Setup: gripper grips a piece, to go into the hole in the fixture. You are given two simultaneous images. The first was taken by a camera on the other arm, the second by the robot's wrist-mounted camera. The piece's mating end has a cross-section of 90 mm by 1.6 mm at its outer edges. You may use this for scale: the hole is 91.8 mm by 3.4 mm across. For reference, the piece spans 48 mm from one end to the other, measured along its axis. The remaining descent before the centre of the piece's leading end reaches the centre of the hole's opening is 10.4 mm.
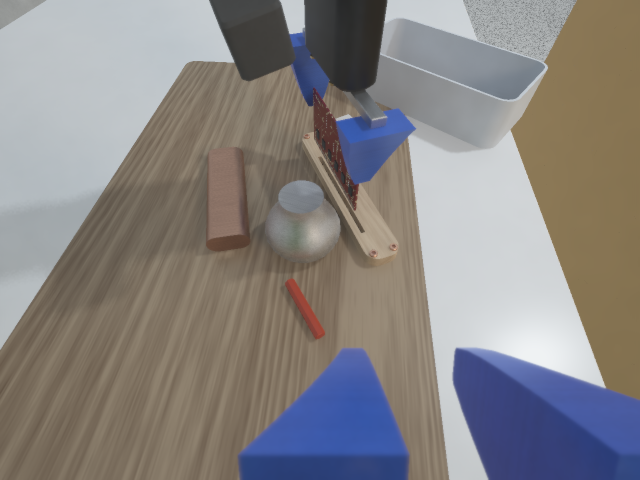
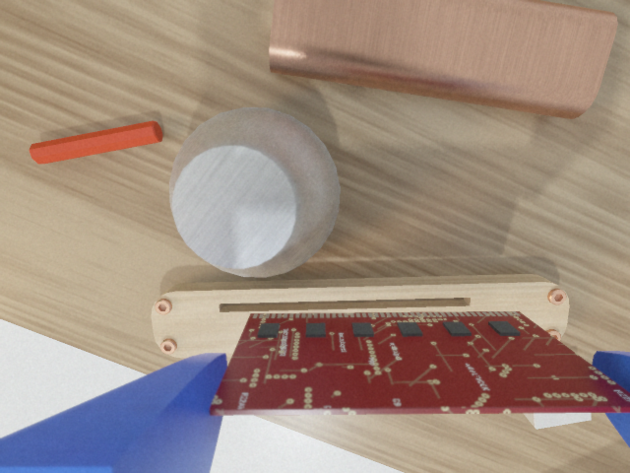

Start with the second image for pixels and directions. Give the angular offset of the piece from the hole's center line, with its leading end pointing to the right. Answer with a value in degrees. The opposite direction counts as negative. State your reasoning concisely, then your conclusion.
Leading end at (384, 314)
30 mm back along its center line: (406, 363)
If it were straight, that would be at (405, 364)
The difference has a component of 0.9 px to the right
At about 3.95 px/mm, that's 0.9 / 3.95 = 0.2 mm
Its rear end leans asin(0.2 / 30) = 0° that way
=> 0
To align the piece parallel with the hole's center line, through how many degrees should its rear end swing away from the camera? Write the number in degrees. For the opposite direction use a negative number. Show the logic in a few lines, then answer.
If it were straight, the piece would be seen about 27° from end-on
It's seen about 26° from end-on
Its rear end leans 27 - 26 = 1° nearer to the camera, so its leading end points further from the camera
=> +1
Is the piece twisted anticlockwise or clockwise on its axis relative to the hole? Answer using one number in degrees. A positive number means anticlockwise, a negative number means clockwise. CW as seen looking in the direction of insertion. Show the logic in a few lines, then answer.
Across its leading end, its midline runs from (257, 315) to (511, 313)
Matched to the hole, that would run from (257, 317) to (511, 310)
So it's rolled about 1° clockwise
=> -1
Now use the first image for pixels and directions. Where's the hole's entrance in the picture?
(339, 191)
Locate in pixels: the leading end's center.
(333, 171)
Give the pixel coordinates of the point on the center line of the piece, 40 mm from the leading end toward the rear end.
(334, 129)
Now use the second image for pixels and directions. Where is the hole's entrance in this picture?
(344, 304)
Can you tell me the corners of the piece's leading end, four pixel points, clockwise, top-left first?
(257, 313), (511, 310), (511, 315), (257, 317)
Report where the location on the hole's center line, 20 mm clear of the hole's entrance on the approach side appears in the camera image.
(348, 330)
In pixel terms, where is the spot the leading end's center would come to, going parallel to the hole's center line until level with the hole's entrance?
(379, 302)
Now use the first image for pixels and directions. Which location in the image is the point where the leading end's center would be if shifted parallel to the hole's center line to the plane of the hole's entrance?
(332, 181)
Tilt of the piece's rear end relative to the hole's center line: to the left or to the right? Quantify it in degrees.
left, 1 deg
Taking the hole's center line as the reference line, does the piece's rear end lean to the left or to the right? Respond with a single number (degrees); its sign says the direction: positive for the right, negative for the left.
-1
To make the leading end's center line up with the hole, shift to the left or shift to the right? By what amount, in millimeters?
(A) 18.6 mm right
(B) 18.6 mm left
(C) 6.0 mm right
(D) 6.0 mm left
C
